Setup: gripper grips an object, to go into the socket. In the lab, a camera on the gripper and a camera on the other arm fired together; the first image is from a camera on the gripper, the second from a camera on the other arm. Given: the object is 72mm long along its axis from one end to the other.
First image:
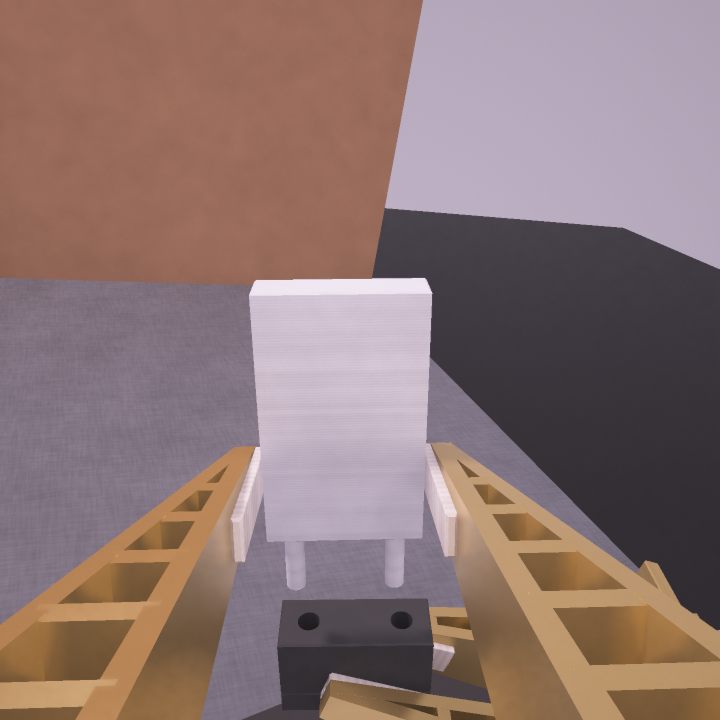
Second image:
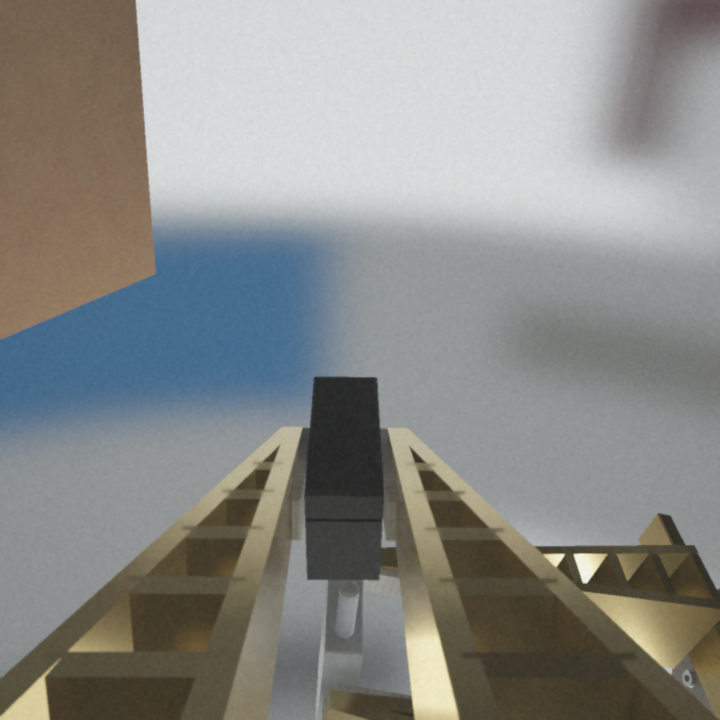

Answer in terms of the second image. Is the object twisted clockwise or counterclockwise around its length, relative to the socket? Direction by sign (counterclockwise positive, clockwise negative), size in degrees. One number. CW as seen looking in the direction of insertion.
1

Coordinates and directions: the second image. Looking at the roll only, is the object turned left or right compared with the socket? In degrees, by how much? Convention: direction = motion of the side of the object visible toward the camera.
left, 1°

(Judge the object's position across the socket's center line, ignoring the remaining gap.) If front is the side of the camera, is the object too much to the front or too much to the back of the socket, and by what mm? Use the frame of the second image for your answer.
Too much to the back, 2.2 mm.
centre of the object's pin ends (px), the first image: (345, 584)
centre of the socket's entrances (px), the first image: (355, 620)
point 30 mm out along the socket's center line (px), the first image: (354, 525)
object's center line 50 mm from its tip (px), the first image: (342, 391)
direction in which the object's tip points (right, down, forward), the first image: [0.00, 0.92, 0.40]
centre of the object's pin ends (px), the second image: (350, 547)
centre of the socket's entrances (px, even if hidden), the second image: (344, 512)
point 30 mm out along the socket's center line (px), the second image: (343, 599)
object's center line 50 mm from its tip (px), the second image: (335, 670)
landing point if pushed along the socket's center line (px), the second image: (351, 504)
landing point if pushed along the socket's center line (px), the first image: (346, 626)
